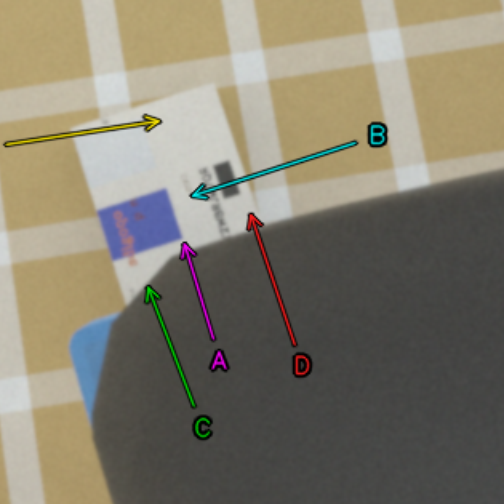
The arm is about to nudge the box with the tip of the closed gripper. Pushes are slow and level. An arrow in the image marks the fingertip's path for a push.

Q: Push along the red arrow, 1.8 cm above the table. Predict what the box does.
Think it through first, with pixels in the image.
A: The push goes from (294, 345) to (250, 215).
In the image, it goes mostly up.
The center of mass is at (173, 203).
The push's line passes right of the center of mass.
Pushing up, right of the center of mass, turns it counterclockwise.
Answer: It slides, and turns counterclockwise by about 20° (seen from above).
